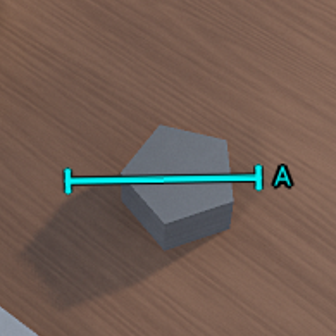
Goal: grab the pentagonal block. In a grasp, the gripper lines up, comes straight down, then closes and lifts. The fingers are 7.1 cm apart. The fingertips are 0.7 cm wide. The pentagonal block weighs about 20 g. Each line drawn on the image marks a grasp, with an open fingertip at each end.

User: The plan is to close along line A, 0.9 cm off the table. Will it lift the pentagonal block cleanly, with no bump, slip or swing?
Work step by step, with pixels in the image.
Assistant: Open fingertips: [67, 181] and [258, 177]
Way in: clear.
The fingers overlap it by 1.1 cm from their tips.
Width at the pads: 3.9 cm
Once gripped, the pads press on it about 5° from head-on.
Weight: about 20 g
Center of mass: [180, 185], 0.4 cm horizontally from the middle of where it's gripped
The pads can hold that.
Answer: Yes.
